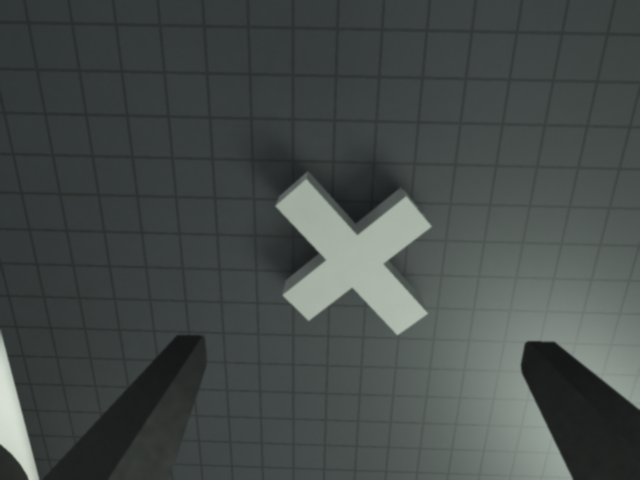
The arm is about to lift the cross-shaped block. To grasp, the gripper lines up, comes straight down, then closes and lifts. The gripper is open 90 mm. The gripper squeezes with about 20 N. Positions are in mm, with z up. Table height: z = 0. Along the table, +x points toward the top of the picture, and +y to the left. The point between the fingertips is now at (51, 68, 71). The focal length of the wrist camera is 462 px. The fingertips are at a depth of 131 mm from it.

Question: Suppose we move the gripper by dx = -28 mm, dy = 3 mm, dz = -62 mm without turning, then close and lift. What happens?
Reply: A finger catches its edge, and pushes it aside.

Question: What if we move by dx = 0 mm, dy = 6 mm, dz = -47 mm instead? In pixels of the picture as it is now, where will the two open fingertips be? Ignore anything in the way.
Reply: (222, 277) and (458, 281)

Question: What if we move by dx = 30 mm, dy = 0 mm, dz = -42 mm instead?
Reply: (229, 205) and (488, 208)

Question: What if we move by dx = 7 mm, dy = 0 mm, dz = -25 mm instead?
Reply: (223, 286) and (496, 290)
